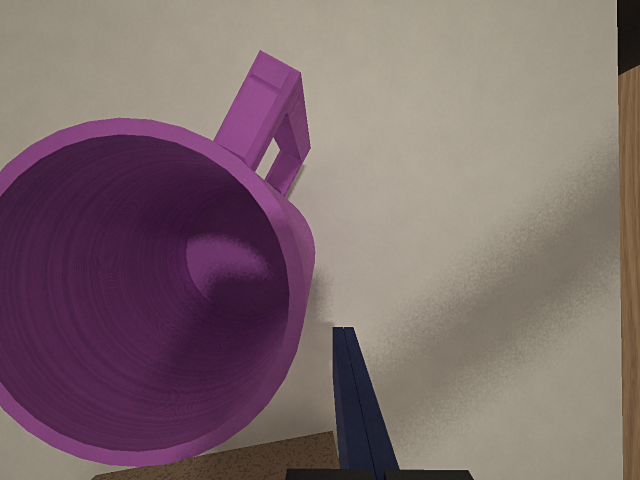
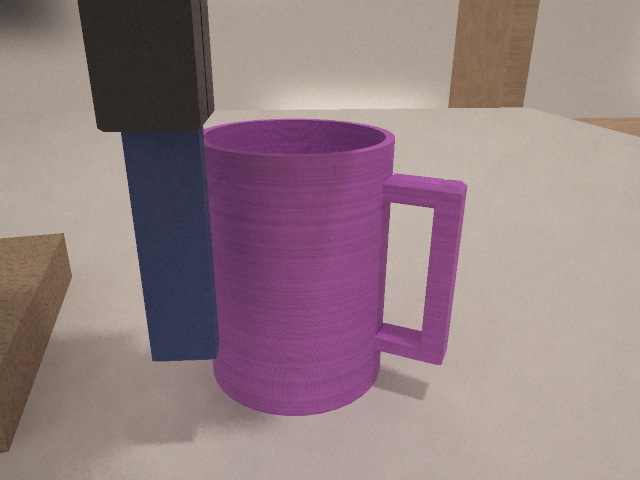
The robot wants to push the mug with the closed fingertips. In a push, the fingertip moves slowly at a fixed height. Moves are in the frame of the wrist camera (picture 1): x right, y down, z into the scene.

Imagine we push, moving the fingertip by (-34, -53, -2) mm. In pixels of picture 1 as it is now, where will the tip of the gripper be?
(265, 230)

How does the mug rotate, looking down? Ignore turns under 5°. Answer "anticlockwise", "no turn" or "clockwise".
anticlockwise

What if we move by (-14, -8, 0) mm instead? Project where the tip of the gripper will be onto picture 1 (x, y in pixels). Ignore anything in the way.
(311, 332)

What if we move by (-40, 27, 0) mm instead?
(253, 409)

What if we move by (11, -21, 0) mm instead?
(366, 302)

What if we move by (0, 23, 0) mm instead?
(342, 400)

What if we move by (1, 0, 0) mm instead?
(345, 349)

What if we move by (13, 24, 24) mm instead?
(363, 376)
